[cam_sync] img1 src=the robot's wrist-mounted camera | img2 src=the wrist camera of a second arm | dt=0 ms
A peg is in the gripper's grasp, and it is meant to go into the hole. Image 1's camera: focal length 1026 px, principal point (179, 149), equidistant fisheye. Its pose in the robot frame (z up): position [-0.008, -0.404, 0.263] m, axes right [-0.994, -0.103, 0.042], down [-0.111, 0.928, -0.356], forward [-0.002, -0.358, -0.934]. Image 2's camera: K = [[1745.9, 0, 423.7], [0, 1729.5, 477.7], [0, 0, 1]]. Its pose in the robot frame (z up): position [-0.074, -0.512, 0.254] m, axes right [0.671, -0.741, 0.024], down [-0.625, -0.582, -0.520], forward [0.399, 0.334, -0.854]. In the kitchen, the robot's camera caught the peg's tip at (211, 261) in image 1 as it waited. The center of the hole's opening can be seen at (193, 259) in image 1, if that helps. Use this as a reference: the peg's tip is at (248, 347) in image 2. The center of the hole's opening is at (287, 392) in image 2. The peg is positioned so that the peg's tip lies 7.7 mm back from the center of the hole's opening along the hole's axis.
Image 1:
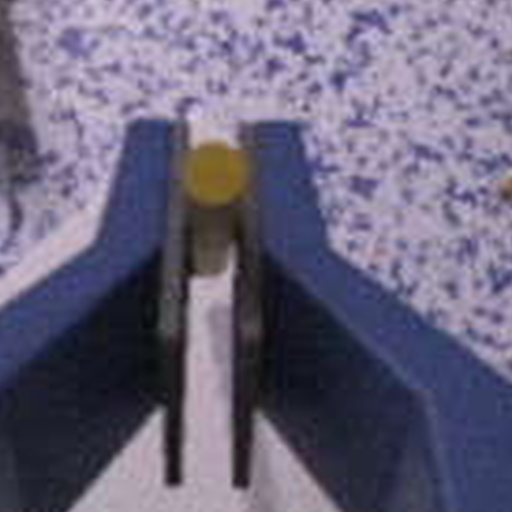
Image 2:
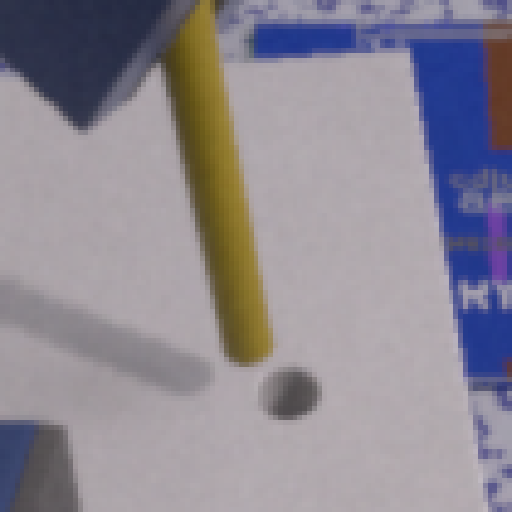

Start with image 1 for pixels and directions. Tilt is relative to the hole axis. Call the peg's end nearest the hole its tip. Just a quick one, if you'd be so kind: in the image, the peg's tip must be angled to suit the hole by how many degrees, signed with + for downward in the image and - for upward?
+9.2°
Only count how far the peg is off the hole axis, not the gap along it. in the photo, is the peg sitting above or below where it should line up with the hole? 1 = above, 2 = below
2
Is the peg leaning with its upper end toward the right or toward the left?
Its upper end is leaning toward the left.
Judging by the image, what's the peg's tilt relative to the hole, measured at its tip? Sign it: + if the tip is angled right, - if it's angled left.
4.1°
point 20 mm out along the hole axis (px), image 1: (202, 219)
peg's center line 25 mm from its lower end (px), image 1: (212, 241)
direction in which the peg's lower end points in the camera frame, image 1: [0.03, 0.20, 0.98]
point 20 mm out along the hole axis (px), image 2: (277, 261)
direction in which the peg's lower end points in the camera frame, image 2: [0.06, 0.64, 0.76]
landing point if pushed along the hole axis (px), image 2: (253, 395)
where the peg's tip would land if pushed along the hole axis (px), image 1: (208, 274)
